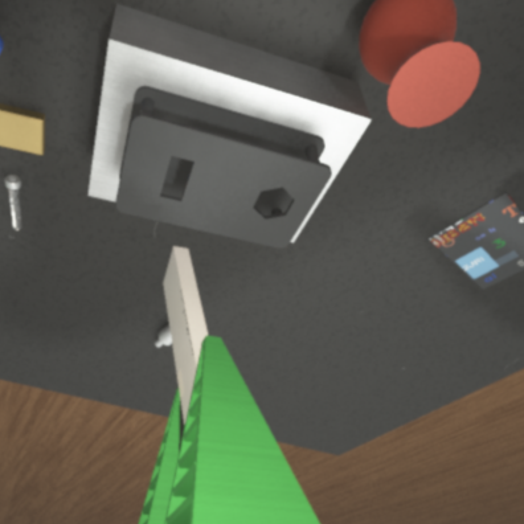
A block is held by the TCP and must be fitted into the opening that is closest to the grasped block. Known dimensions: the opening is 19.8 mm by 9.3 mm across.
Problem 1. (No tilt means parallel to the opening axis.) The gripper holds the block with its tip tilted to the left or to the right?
The tip is tilted to the left.

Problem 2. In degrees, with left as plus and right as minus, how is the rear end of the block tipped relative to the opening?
-7.3°

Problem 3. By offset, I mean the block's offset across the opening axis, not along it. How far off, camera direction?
5 mm too far from the camera.

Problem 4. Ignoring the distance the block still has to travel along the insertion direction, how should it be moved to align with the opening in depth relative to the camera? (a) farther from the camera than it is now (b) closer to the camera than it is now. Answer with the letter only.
b

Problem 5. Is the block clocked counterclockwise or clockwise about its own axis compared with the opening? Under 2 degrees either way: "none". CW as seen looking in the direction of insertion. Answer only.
none

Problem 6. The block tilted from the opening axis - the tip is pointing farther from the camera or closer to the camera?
Farther

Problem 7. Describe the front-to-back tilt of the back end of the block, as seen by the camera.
Leaning toward the camera

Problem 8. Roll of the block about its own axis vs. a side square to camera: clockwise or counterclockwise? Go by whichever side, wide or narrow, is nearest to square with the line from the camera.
Clockwise

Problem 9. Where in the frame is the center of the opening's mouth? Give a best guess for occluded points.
(176, 179)

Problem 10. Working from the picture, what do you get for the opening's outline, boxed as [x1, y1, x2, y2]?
[159, 155, 194, 201]

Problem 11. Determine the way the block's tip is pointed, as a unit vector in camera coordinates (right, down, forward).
[-0.13, -0.70, 0.71]

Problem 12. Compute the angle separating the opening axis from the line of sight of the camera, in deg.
37.4

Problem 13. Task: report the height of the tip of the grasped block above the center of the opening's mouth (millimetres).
41

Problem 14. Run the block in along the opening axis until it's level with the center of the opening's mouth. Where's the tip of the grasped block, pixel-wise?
(178, 189)

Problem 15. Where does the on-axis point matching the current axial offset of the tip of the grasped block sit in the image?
(173, 255)
